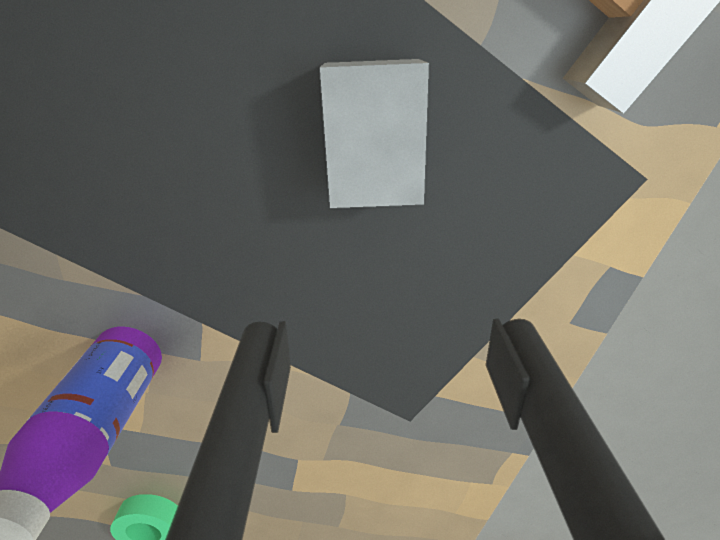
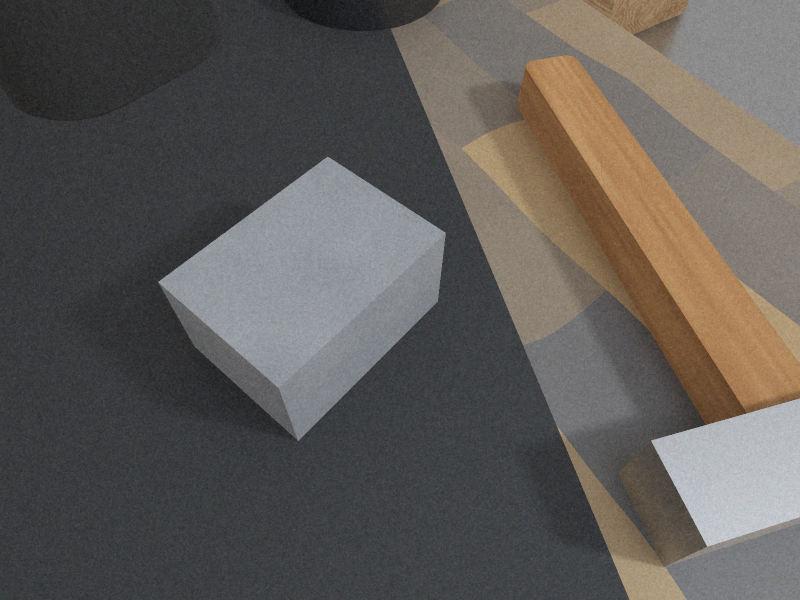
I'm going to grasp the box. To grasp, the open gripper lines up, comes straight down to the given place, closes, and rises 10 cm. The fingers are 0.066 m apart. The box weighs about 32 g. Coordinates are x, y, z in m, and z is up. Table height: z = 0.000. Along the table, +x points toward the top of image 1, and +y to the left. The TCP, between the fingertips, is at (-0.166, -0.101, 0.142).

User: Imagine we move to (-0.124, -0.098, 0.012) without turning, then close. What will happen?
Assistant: It's held firmly, and lifts cleanly.

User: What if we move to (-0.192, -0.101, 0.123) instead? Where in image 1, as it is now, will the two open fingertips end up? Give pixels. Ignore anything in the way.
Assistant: (300, 365) and (466, 363)

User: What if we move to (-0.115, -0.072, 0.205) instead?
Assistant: (7, 335) and (457, 329)
